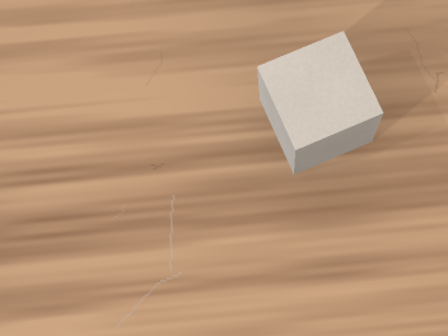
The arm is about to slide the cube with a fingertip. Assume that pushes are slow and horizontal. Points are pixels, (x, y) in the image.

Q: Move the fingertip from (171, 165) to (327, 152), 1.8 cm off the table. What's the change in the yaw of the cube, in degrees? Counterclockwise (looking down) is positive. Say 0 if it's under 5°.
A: 27
